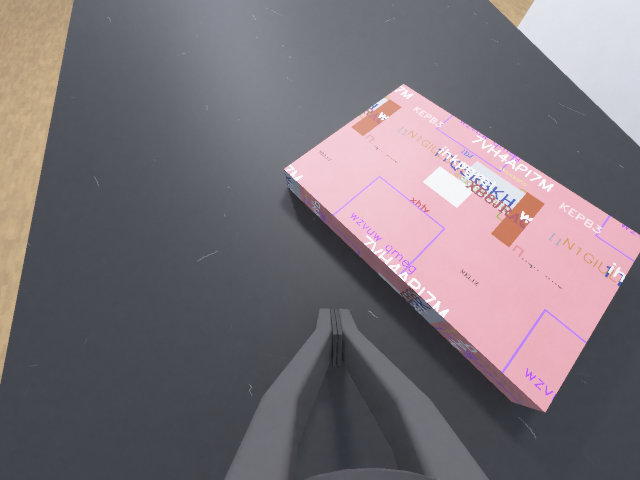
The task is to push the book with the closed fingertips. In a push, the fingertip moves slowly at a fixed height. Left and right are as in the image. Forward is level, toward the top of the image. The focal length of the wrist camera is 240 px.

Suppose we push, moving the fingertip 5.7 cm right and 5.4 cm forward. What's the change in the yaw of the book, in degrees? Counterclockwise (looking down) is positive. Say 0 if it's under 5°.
0
